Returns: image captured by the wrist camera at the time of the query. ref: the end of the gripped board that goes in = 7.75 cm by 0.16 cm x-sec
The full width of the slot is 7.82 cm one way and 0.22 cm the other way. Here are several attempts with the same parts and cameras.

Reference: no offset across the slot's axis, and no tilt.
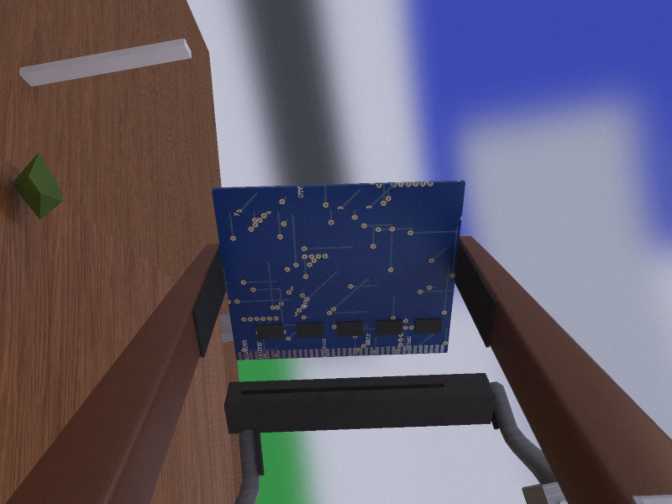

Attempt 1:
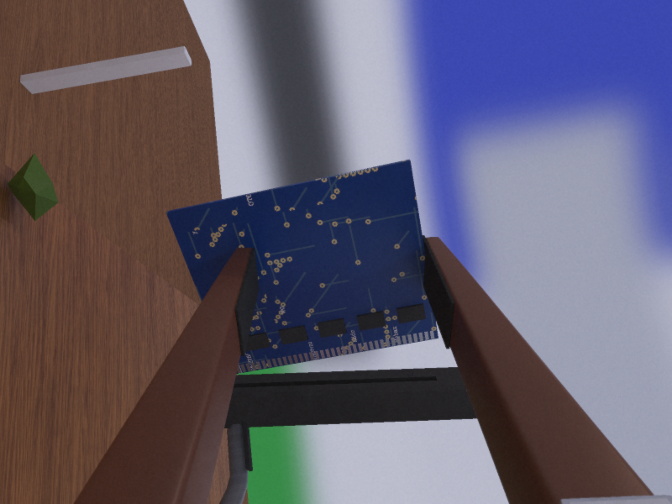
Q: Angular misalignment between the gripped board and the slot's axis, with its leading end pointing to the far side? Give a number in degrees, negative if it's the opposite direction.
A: -1.0
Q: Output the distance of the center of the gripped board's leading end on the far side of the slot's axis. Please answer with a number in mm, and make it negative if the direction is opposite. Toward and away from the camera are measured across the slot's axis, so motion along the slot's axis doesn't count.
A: 0

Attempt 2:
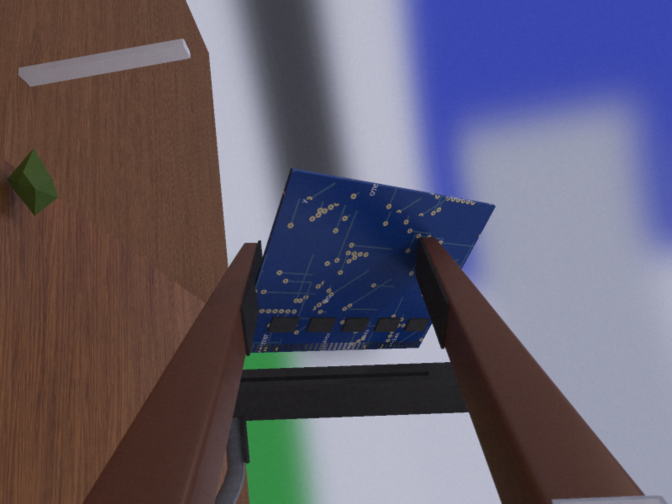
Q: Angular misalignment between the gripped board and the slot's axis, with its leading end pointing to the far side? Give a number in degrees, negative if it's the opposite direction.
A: 1.5
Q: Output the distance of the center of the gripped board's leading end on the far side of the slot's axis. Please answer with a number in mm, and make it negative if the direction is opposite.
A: -2
